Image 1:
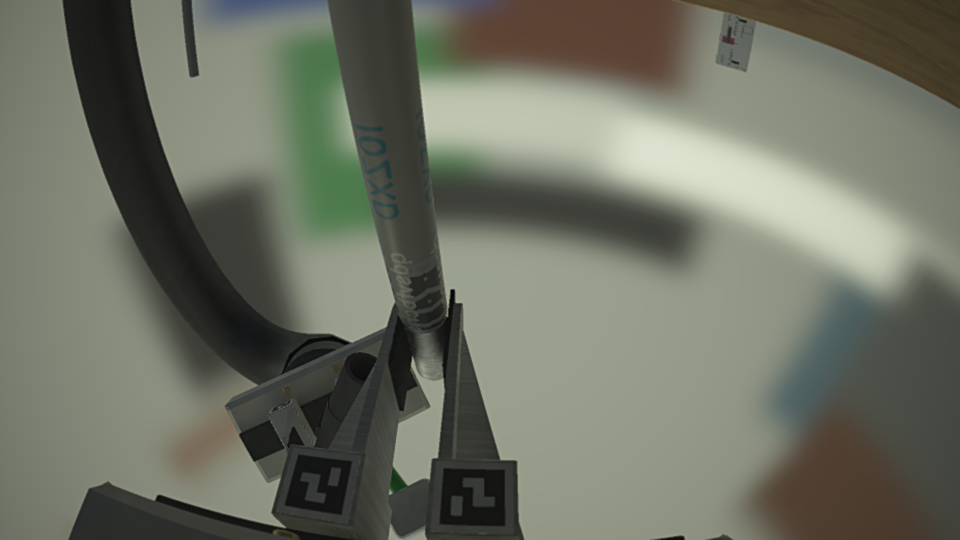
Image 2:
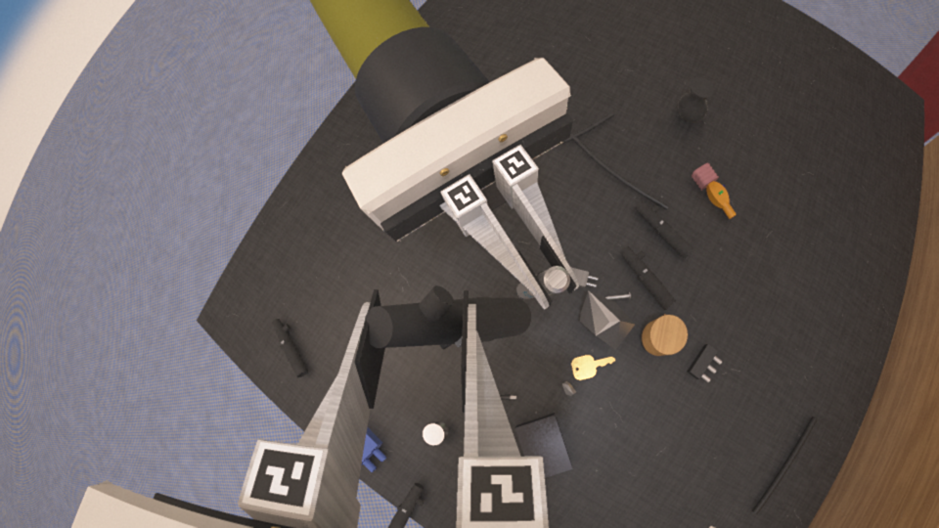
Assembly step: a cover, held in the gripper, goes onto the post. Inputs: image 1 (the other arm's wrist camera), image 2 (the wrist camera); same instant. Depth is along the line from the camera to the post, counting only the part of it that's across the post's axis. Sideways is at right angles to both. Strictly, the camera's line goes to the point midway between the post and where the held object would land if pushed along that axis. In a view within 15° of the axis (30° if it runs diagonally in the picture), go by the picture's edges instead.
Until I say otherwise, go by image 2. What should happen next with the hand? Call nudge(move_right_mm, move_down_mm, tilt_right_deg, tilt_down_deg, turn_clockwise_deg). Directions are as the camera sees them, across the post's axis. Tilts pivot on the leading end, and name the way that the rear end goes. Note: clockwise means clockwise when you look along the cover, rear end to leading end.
nudge(21.0, -16.7, 33, -1, 0)
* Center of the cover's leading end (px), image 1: [366, 368]
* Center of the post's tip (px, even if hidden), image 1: [435, 366]
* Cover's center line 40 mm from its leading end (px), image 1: [339, 427]
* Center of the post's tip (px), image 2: [557, 279]
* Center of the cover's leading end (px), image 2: [514, 316]
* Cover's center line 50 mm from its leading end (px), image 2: [444, 322]
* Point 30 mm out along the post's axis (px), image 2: [572, 274]
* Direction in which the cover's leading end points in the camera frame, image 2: [0.55, 0.06, 0.83]
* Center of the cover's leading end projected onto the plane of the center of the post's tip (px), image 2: [512, 316]
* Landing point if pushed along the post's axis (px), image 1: [360, 356]

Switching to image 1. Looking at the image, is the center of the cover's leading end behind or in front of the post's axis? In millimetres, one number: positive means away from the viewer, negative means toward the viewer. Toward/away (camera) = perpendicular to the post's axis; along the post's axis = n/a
13.9

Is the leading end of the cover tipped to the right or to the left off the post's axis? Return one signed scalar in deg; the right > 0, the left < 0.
33

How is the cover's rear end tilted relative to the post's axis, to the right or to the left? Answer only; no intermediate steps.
Left
